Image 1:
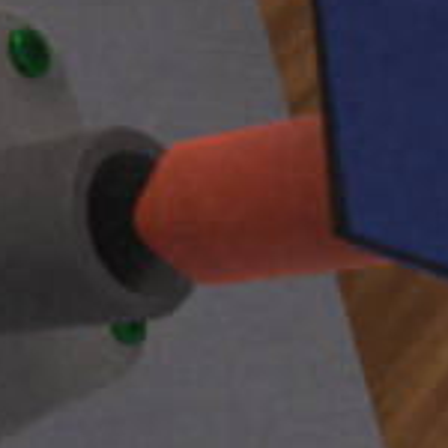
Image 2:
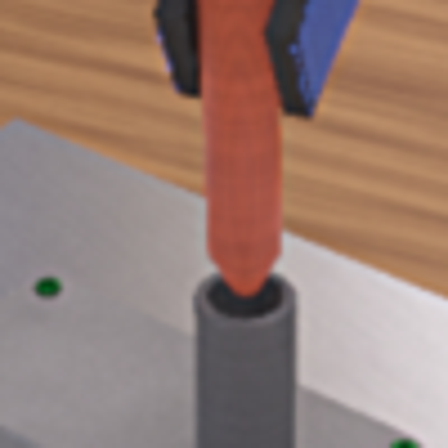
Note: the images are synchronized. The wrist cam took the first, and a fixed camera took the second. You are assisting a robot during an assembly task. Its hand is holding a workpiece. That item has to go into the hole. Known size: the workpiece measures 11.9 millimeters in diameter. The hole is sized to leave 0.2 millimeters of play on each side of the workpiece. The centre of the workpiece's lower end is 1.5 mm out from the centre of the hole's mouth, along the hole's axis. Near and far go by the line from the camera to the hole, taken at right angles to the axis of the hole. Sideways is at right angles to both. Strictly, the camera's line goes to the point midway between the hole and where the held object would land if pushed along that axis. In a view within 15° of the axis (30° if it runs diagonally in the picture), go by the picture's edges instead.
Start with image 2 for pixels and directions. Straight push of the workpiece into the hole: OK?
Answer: Yes. It's lined up and straight, so guide it straight in.
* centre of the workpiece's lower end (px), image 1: (151, 222)
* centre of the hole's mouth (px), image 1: (140, 224)
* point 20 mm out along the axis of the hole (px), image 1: (302, 200)
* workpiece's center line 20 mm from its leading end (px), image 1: (309, 197)
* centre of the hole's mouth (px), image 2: (245, 295)
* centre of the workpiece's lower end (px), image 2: (245, 287)
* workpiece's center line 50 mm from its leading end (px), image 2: (239, 9)
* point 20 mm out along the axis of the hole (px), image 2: (246, 191)
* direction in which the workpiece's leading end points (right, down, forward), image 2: [0.04, 0.81, 0.58]
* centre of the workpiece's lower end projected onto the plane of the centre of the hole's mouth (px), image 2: (245, 295)
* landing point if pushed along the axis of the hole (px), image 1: (139, 224)
